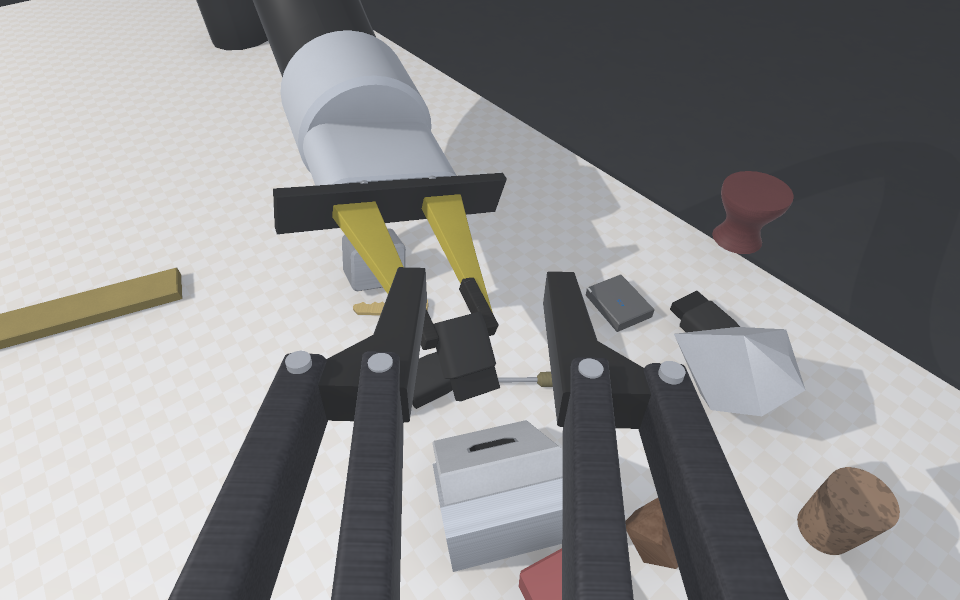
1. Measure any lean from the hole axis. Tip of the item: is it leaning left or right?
Right.

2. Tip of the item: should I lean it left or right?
Left.

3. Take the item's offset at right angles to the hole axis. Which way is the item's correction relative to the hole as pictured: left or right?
Right

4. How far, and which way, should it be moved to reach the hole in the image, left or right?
2.3 mm right

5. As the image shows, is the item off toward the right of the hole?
No
